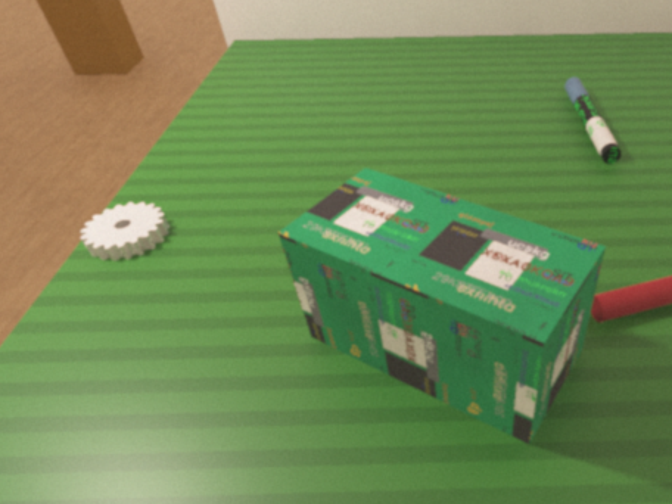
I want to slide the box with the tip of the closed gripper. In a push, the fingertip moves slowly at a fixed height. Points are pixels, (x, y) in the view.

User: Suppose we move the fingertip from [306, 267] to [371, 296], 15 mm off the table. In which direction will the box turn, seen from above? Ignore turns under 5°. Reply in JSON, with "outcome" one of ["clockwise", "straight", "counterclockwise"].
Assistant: {"outcome": "straight"}

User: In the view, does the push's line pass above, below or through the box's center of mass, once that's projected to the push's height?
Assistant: Through it

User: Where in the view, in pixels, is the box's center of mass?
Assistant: [441, 296]
